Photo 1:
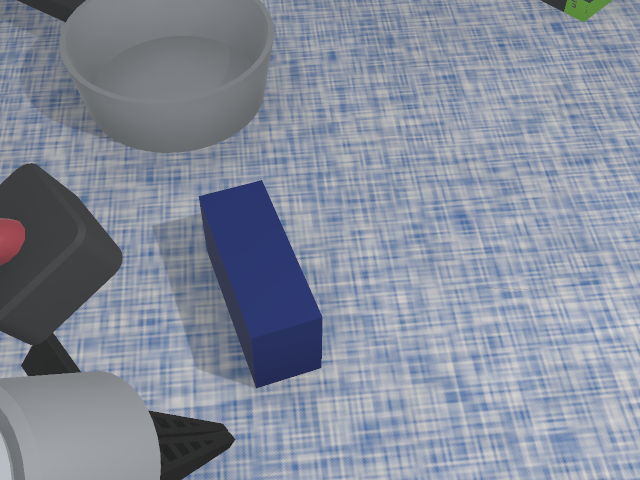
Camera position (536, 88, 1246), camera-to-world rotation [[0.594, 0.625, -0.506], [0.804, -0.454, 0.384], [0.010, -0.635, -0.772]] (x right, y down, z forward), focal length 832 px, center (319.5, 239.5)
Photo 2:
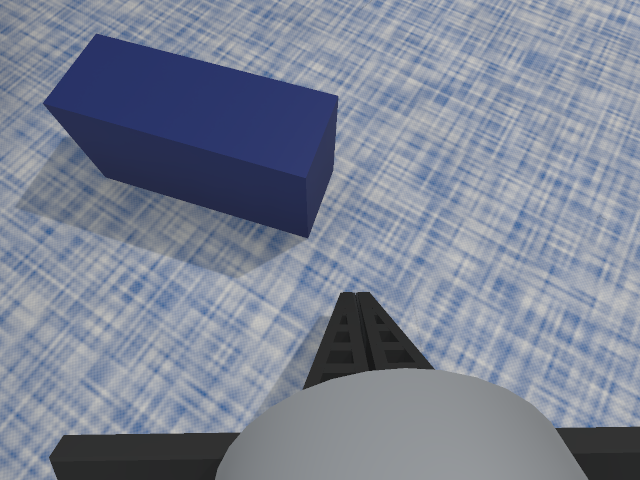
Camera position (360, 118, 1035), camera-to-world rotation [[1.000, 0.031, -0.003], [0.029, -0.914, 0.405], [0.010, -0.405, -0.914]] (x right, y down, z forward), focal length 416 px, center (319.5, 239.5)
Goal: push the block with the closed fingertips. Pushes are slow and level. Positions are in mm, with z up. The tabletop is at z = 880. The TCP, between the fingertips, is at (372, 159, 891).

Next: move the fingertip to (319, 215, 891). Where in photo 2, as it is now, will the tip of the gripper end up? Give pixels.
(225, 162)

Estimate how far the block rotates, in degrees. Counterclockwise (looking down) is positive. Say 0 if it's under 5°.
19

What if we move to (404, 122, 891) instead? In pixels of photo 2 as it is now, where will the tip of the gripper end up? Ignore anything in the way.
(455, 415)
